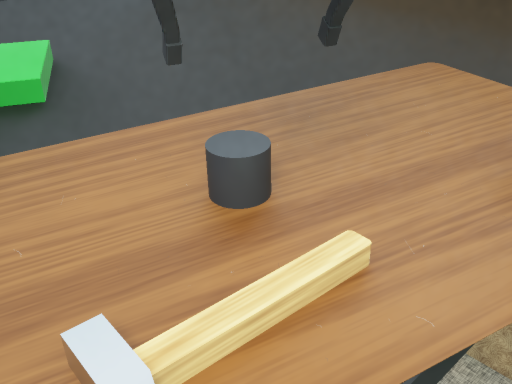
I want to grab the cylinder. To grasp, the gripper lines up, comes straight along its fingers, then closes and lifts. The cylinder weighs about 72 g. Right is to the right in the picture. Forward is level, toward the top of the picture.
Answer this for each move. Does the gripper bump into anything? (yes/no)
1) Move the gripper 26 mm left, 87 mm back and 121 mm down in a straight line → yes
